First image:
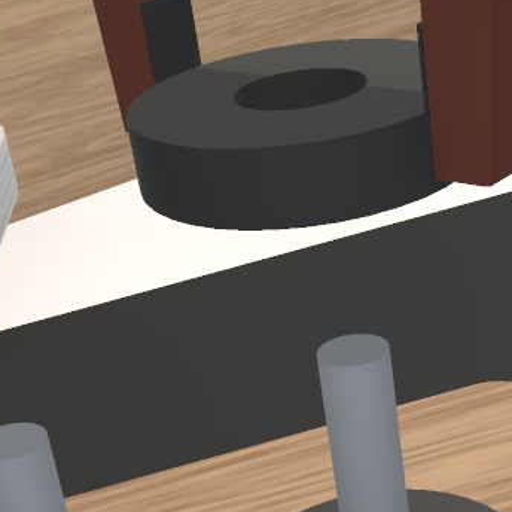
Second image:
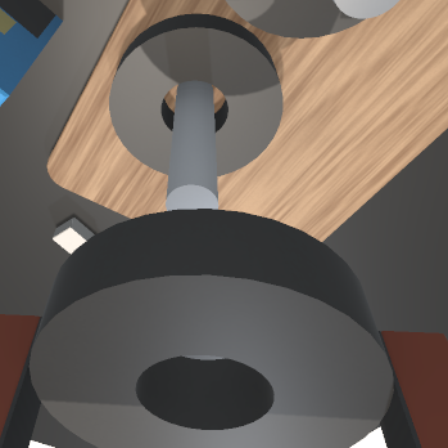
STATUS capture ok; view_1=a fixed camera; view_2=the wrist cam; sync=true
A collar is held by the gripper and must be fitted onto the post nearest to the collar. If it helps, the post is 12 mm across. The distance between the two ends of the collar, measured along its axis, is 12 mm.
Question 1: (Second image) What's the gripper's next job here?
It's lined up and straight, so guide it straight on.
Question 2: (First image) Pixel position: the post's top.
(352, 350)
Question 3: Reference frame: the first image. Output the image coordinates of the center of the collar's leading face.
(310, 165)
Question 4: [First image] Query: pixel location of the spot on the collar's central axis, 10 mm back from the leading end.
(301, 101)
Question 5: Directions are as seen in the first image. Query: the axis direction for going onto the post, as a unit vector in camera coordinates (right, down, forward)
[0.12, 0.85, 0.51]
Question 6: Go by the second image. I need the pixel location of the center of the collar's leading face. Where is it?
(203, 324)
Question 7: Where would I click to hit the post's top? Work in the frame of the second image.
(191, 205)
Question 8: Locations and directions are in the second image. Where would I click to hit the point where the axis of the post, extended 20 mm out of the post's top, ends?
(190, 275)
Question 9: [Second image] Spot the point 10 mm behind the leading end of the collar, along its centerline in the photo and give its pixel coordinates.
(203, 382)
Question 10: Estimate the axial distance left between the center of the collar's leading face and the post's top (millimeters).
31 mm
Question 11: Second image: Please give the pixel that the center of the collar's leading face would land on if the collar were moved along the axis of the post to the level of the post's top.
(203, 201)
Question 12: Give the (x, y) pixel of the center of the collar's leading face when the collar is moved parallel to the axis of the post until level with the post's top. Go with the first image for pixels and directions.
(336, 350)
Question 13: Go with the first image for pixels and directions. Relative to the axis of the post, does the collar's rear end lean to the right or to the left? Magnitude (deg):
0°
